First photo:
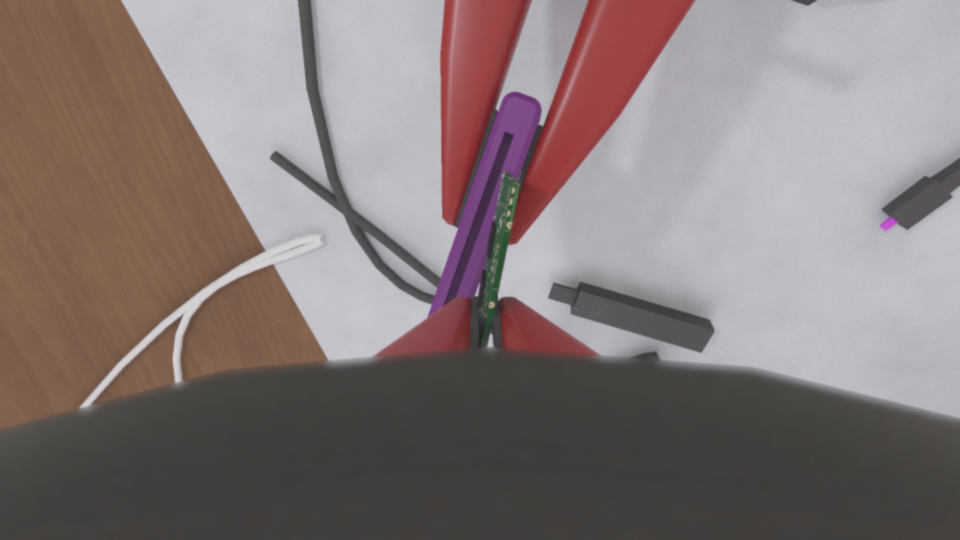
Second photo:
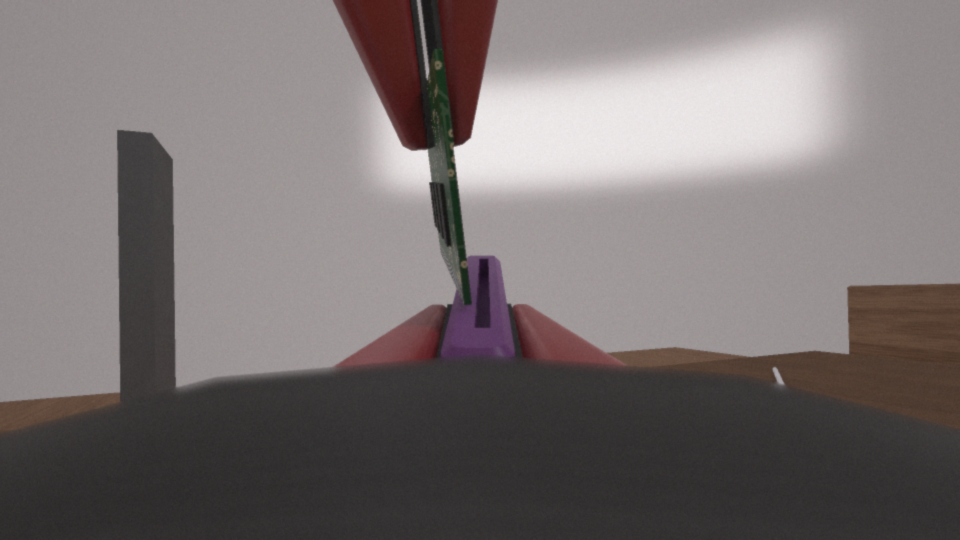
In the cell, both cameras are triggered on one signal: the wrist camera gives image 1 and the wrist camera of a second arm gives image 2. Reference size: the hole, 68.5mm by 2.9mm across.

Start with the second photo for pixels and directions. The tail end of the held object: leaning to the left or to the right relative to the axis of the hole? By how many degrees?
6° left

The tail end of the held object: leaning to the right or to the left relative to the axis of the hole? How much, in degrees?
6° left

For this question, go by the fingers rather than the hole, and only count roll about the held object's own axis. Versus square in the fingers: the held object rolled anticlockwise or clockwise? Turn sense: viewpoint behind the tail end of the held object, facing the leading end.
clockwise

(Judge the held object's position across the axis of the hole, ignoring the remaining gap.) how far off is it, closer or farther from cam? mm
farther, 9.5 mm

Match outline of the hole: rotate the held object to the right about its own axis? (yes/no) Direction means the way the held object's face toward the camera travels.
no

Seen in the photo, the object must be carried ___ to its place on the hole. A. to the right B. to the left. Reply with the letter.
A

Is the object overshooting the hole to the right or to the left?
left
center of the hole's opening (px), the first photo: (470,243)
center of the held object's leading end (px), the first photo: (484,280)
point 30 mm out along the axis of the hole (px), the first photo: (454,264)
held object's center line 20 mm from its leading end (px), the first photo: (484,301)
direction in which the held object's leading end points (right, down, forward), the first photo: [0.02, -0.29, 0.96]
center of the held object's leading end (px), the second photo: (452,272)
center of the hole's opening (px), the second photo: (483,283)
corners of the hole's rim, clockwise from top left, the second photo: (479,258), (488,258), (490,328), (474,327)
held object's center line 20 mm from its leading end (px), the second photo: (442,196)
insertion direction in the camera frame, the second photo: [0.01, 0.97, 0.24]
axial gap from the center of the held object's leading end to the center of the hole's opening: 0.7 mm
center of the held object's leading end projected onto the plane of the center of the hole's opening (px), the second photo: (452,275)
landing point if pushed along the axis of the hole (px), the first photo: (485,280)

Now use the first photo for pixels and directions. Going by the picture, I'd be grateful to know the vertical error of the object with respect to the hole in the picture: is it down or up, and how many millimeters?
Down, 11.4 mm

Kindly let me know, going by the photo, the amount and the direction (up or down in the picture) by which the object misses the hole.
Down, 11.4 mm
